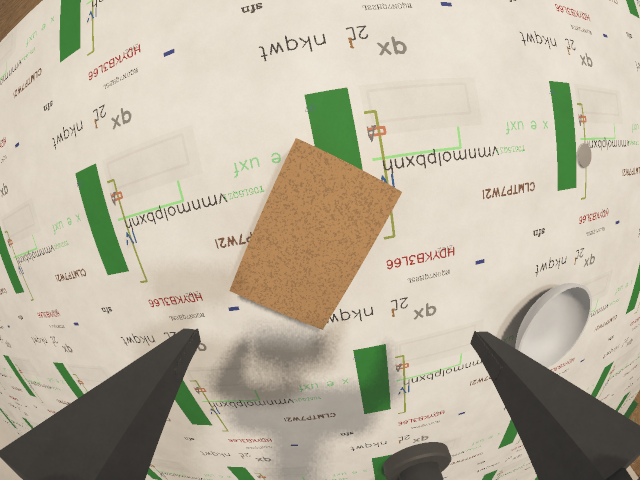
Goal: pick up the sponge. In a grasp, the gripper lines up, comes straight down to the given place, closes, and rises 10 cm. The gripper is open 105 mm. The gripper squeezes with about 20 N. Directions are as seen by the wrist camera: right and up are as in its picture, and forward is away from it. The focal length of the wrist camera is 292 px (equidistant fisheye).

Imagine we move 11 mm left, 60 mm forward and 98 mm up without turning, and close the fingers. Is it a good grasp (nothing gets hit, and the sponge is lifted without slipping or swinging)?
No

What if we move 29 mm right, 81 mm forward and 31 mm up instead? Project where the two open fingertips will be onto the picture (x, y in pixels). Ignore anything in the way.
(294, 247) and (453, 251)

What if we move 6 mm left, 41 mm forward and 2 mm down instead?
(219, 312) and (423, 317)

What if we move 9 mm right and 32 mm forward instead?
(243, 315) and (457, 316)

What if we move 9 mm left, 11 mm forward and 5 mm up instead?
(189, 312) and (442, 319)

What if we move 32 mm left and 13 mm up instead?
(128, 296) and (397, 311)

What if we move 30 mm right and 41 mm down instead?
(283, 431) and (511, 408)

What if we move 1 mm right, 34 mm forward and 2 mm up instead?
(228, 309) and (442, 312)

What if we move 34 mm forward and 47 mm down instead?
(234, 398) and (431, 397)
